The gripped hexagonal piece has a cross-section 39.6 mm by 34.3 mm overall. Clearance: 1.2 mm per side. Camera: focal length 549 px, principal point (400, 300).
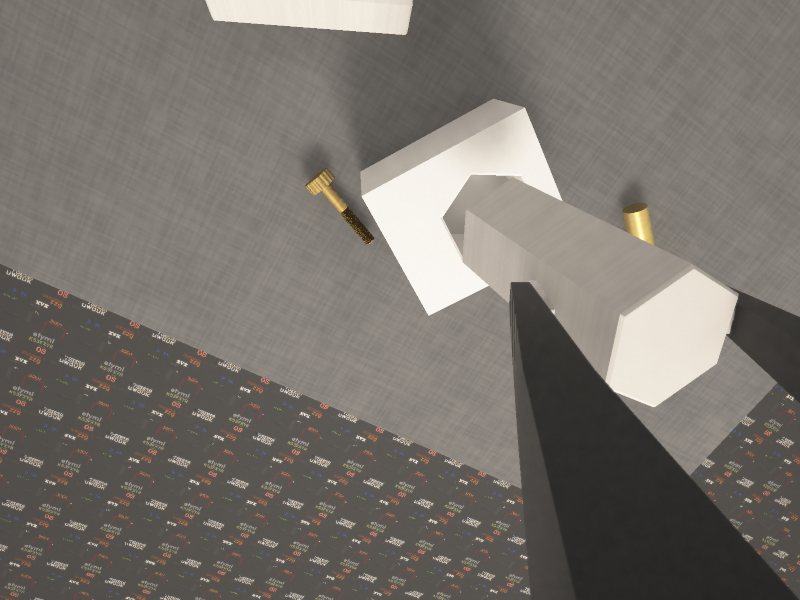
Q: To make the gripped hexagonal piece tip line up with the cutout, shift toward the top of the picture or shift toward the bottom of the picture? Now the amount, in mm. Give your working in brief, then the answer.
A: Tip at (506, 230), cutout at (491, 218)
Gap along the axis ≈ 35.6 mm
Pushed straight in, it lands at (484, 206)
Its miss has a component of 12.4 px toward the top of the picture
Scale that way ≈ 2.31 px/mm
Offset = 12.4 / 2.31 = 5.4 mm
So: 5.4 mm down
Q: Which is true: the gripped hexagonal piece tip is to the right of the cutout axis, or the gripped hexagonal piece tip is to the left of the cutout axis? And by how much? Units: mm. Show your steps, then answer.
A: Tip at (506, 230), cutout at (491, 218)
Gap along the axis ≈ 35.6 mm
Pushed straight in, it lands at (484, 206)
Its miss has a component of 7.7 px left
Scale that way ≈ 2.32 px/mm
Offset = 7.7 / 2.32 = 3.3 mm
So: 3.3 mm left
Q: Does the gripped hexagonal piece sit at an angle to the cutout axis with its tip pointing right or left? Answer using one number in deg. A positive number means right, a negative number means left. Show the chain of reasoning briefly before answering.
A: Tip at (506, 230)
50 mm back along its center line: (591, 286)
If it were straight, that would be at (550, 281)
The difference has a component of 43.4 px right
At about 3.44 px/mm, that's 43.4 / 3.44 = 12.6 mm
Its back end leans asin(12.6 / 50) = 15° that way, so its tip points left
So: -15
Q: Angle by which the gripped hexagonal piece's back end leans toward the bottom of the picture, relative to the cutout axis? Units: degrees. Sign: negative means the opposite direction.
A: 3
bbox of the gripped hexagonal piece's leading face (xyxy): [463, 182, 547, 275]
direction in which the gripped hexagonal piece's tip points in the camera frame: [-0.32, -0.43, 0.84]
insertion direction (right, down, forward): [-0.07, -0.40, 0.91]
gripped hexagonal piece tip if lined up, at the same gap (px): (513, 244)
